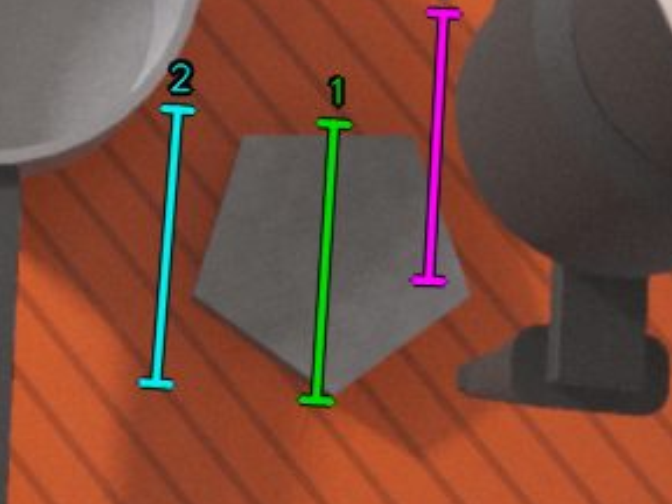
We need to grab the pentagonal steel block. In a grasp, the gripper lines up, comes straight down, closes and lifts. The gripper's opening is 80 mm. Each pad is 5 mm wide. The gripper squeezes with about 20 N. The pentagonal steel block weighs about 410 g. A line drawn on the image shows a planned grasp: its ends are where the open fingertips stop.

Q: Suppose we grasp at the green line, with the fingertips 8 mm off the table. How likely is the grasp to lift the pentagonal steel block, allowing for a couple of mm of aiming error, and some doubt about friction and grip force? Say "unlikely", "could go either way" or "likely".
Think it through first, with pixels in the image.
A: Open fingertips: (316, 400) and (334, 123)
Way in: clear.
The fingers overlap it by 5 mm from their tips.
Width at the pads: 72 mm
Once gripped, the pads press on it about 20° from head-on.
Weight: about 410 g
Center of mass: (326, 254), 4 mm horizontally from the middle of where it's gripped
The pads can hold that.
Answer: likely
